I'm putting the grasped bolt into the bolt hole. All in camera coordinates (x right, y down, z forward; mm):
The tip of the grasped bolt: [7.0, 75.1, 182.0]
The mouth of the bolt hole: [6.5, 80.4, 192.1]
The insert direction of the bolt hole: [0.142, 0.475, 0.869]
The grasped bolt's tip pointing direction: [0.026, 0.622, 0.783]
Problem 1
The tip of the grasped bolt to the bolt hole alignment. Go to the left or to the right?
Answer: left
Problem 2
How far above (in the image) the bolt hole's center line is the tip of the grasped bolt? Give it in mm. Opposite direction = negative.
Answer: -0.2
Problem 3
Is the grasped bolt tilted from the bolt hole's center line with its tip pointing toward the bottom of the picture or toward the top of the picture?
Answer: down
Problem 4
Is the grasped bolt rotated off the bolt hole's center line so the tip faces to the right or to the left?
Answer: left
